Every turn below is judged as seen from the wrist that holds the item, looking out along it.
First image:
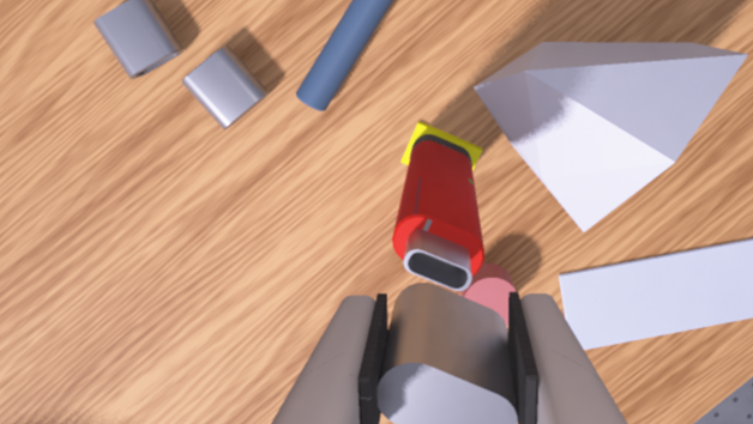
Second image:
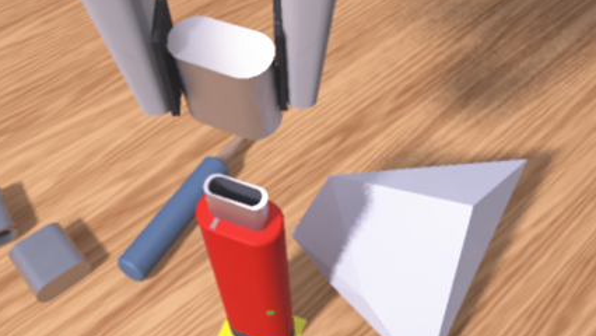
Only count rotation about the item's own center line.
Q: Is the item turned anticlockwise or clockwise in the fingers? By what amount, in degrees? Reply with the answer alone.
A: Clockwise, 26°
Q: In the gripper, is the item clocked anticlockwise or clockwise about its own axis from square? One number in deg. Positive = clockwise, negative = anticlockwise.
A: +26
